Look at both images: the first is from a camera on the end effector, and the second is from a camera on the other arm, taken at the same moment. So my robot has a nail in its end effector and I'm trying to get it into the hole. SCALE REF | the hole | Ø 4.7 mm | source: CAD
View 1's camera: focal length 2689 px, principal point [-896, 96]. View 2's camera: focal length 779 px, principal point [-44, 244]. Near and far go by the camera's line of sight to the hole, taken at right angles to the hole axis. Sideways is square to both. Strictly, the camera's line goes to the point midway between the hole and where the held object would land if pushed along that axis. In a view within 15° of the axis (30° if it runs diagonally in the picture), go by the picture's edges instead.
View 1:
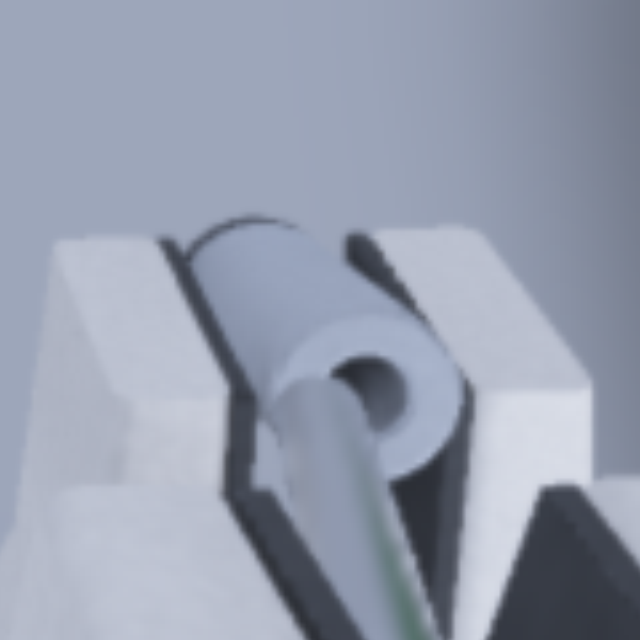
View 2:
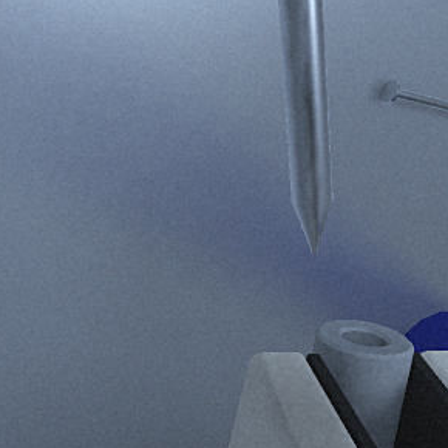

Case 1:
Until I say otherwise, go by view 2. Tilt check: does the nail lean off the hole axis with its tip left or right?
right

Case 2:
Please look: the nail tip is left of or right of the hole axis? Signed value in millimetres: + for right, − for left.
-6.5

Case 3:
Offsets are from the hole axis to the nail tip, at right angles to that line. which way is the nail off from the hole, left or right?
left
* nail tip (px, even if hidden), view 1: [309, 383]
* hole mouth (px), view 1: [367, 396]
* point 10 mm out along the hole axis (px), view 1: [426, 450]
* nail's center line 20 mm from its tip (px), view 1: [340, 498]
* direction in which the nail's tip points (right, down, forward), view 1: [0.34, -0.17, 0.92]
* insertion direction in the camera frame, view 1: [0.15, -0.17, 0.97]
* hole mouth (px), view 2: [364, 336]
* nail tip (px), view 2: [315, 252]
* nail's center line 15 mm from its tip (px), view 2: [307, 125]
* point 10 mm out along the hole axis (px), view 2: [380, 254]
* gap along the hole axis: 9.0 mm
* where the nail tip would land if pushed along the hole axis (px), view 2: [303, 323]
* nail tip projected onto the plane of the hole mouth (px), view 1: [262, 339]
